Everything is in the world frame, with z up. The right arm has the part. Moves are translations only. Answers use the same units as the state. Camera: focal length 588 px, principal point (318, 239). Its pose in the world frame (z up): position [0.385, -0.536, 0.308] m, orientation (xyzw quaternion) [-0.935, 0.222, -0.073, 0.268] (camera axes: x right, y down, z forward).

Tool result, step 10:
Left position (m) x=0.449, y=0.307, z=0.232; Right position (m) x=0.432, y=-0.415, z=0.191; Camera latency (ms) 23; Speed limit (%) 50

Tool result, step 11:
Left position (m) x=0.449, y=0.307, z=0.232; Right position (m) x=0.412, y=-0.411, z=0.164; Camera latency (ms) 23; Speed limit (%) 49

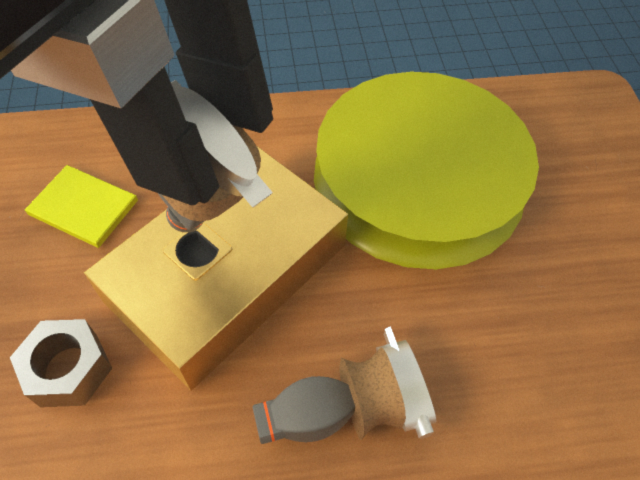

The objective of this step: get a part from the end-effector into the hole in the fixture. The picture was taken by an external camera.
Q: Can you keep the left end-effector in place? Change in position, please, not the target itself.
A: x=0.000, y=0.000, z=0.000
